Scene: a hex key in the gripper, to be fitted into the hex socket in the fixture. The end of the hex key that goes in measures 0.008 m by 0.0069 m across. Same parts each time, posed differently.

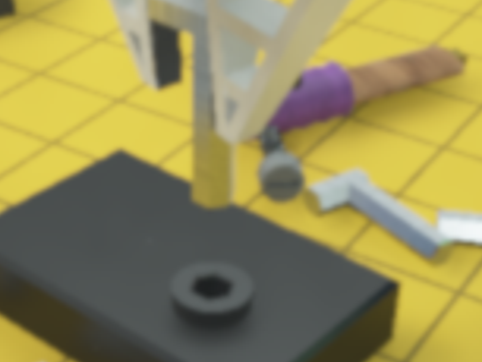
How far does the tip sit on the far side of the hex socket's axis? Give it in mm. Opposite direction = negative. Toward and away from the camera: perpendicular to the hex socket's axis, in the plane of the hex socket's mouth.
0
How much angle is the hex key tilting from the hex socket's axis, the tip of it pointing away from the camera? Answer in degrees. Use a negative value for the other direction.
0
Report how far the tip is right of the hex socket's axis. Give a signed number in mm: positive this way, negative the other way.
0
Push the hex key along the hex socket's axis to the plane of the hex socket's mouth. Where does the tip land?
(212, 285)

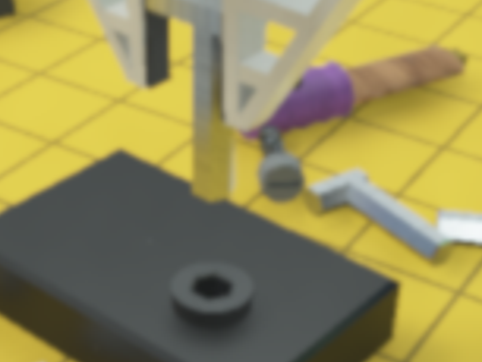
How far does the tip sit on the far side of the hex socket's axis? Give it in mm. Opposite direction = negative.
0
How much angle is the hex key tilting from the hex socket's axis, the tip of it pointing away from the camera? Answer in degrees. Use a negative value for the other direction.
0
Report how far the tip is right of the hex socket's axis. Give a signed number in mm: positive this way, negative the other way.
0
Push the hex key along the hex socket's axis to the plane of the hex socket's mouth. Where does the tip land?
(212, 286)

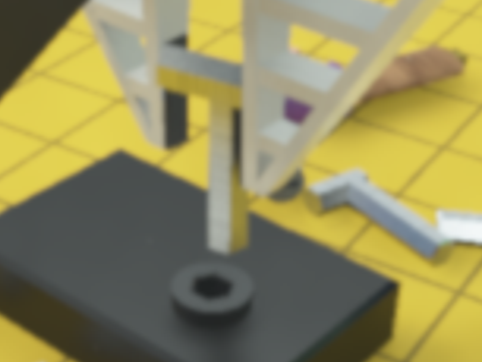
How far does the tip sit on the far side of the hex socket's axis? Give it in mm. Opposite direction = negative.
0
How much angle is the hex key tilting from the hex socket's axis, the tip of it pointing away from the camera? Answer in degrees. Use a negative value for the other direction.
+4
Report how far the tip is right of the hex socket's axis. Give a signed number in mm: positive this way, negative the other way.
+3
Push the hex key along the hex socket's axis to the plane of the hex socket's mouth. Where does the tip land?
(225, 286)

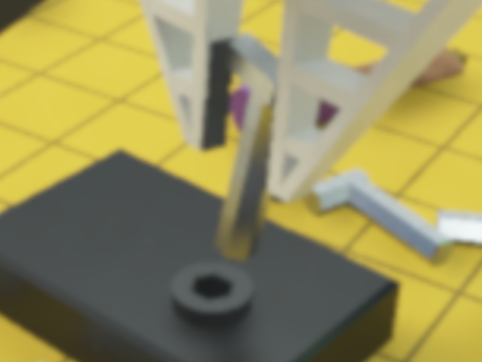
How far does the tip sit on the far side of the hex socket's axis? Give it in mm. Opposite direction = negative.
-1
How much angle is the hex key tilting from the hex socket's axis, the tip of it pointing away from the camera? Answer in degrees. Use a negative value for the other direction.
-3
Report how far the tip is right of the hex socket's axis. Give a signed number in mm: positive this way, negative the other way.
+4
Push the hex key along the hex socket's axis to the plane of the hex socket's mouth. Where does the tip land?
(233, 290)

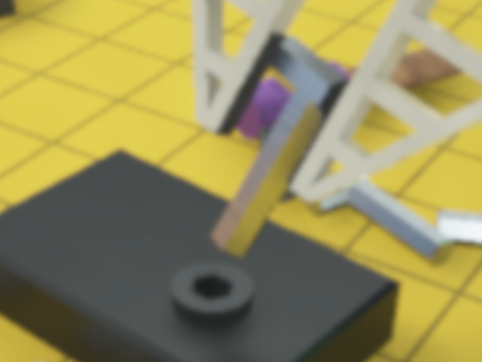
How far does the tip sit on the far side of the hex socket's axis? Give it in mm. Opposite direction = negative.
-2
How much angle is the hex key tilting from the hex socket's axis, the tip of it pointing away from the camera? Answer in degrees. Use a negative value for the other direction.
-13
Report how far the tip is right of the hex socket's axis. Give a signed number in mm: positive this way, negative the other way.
+3
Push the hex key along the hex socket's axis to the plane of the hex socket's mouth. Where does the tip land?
(227, 292)

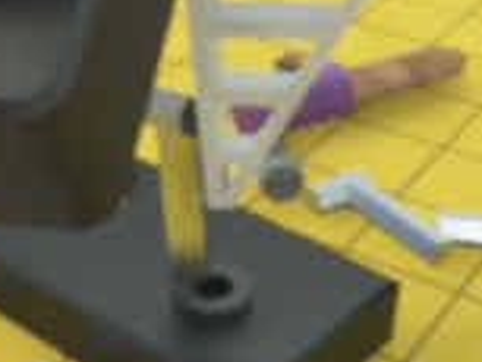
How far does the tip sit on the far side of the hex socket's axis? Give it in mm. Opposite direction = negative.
+3
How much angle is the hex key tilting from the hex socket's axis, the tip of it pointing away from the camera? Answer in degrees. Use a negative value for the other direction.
-4
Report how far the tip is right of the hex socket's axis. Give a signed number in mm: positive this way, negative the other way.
-4
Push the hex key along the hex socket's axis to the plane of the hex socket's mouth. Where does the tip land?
(191, 275)

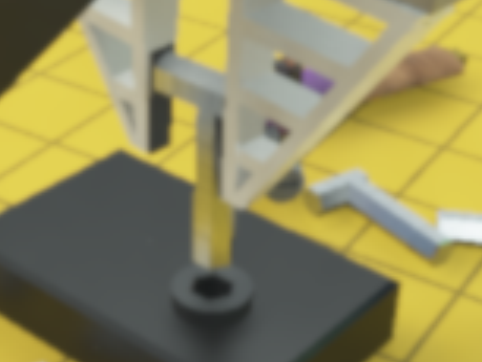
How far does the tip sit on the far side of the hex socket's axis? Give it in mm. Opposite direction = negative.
0
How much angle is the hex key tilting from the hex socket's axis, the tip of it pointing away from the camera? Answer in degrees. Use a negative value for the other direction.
-2
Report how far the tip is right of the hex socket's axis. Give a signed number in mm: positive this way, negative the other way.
0
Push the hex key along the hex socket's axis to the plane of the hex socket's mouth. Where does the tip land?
(212, 286)

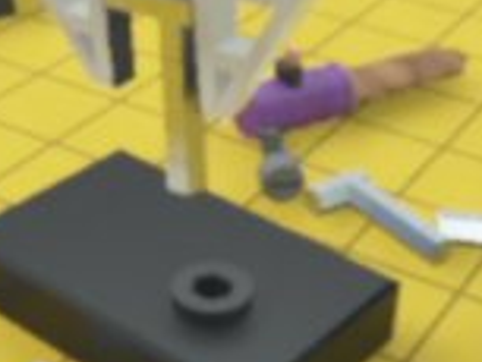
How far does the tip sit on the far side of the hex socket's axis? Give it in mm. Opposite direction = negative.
-2
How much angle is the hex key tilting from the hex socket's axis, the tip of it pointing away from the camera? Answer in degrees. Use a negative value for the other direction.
+1
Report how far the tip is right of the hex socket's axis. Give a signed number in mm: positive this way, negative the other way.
-5
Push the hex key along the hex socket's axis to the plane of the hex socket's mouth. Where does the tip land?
(188, 292)
